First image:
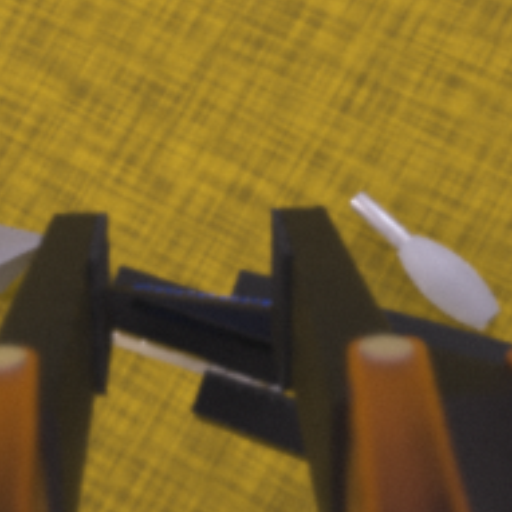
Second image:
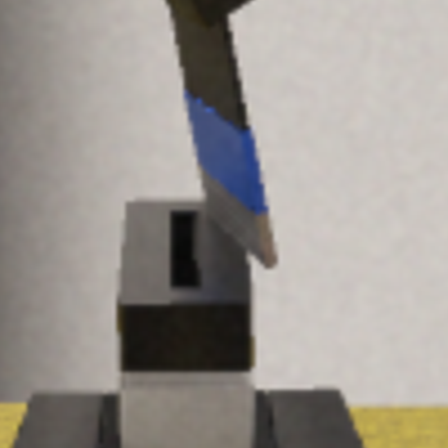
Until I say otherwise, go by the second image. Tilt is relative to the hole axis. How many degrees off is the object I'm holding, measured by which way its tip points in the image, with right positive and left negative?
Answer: 10°
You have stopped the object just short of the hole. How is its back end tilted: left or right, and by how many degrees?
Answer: Left, 10°
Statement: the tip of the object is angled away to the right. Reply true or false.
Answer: true
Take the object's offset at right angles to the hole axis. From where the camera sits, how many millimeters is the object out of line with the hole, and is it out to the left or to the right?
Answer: 4 mm, to the right
